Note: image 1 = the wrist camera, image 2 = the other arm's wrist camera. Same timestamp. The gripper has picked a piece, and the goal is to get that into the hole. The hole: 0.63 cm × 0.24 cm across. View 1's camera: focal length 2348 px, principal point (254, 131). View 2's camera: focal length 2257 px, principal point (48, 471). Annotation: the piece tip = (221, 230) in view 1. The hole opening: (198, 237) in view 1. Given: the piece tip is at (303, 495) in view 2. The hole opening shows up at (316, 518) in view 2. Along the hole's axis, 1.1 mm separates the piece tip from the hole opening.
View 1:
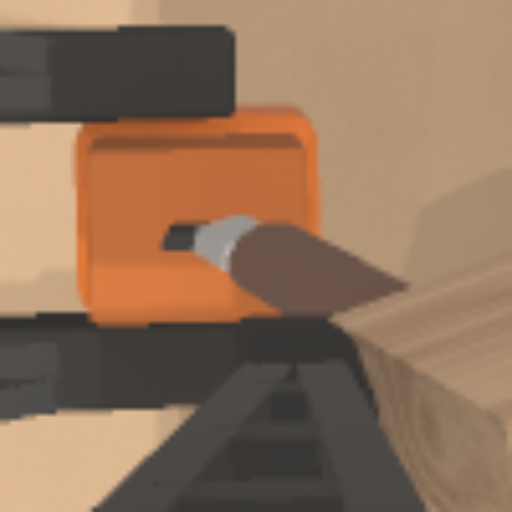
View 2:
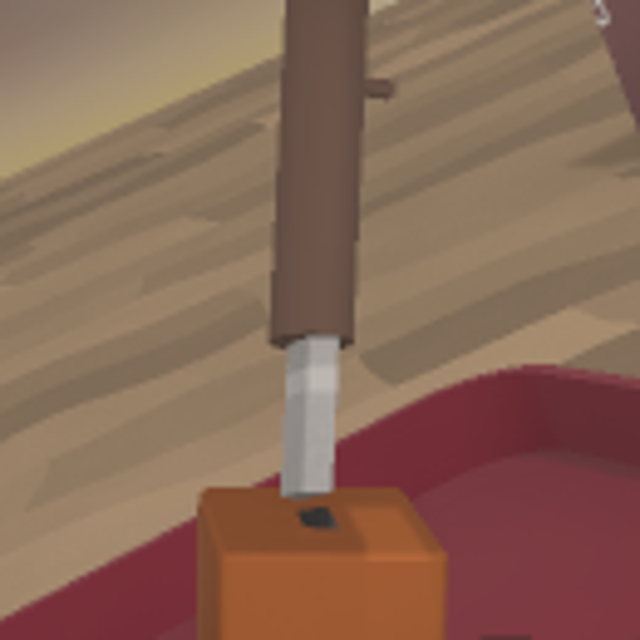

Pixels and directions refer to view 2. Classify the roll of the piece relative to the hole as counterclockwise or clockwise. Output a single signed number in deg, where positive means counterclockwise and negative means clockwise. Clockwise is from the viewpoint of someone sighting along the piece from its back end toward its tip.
+14

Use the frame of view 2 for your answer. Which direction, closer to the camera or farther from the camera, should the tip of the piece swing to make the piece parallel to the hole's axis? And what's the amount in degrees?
Farther, 21°

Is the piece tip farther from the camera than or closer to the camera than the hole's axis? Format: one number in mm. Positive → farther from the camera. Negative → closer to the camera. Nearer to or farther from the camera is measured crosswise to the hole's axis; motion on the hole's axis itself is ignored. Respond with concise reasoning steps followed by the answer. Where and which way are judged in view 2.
Tip at (303, 495), hole at (316, 518)
Gap along the axis ≈ 1.1 mm
Pushed straight in, it lands at (303, 511)
Its miss has a component of 6.7 px farther from the camera
Scale that way ≈ 3.62 px/mm
Offset = 6.7 / 3.62 = 1.9 mm
Answer: +1.9
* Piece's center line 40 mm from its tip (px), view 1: (432, 348)
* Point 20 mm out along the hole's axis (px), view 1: (198, 277)
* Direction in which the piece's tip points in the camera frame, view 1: [-0.37, -0.16, 0.92]
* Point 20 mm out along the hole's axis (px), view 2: (324, 222)
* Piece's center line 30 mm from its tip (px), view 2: (323, 69)
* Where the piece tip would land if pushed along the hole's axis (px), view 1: (221, 228)

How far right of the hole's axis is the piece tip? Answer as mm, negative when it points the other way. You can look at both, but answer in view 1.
+2.0

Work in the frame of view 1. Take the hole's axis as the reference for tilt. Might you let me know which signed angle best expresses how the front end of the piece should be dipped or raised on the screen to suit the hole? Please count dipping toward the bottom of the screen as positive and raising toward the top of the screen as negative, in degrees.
+4°

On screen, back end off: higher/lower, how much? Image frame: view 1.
Lower, 4°
